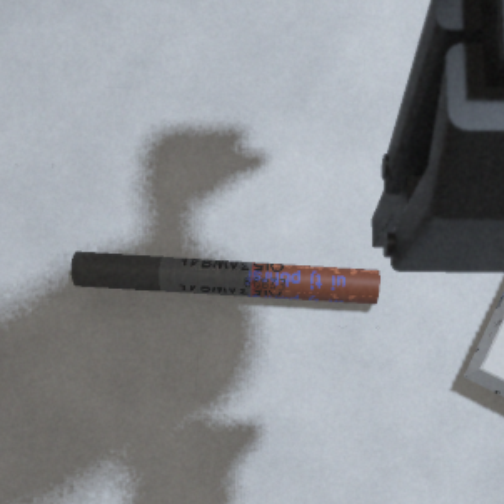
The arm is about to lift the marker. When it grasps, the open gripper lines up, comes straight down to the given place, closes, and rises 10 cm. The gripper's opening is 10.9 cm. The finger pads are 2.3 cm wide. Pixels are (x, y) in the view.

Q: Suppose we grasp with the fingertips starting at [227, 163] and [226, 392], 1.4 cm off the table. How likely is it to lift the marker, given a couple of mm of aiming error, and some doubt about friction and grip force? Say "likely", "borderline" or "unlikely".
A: borderline
